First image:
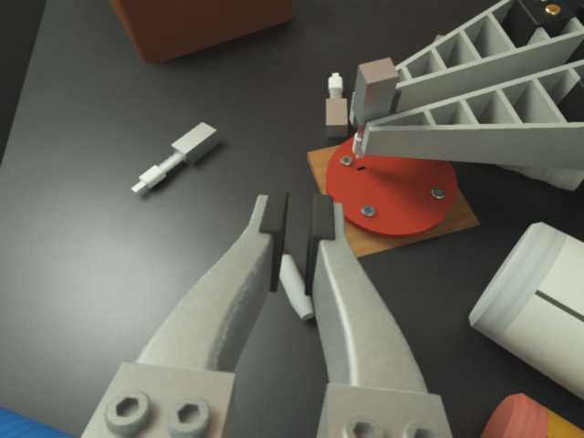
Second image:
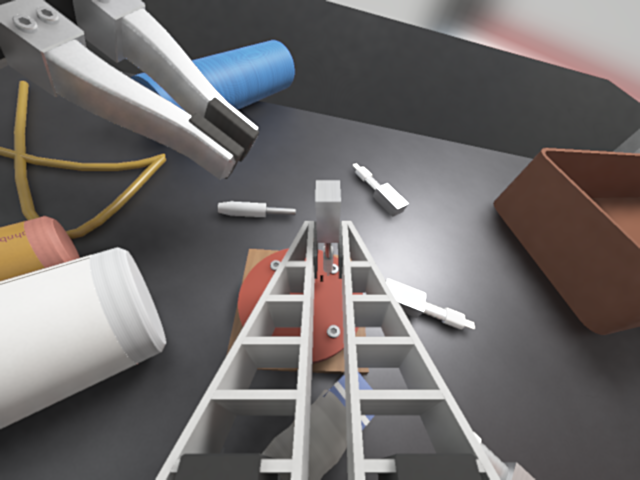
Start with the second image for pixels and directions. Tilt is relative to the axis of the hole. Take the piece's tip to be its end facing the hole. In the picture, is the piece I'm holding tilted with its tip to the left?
No

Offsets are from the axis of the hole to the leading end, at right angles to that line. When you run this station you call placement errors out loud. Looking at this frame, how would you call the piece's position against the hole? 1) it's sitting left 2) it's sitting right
2

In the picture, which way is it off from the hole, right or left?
right
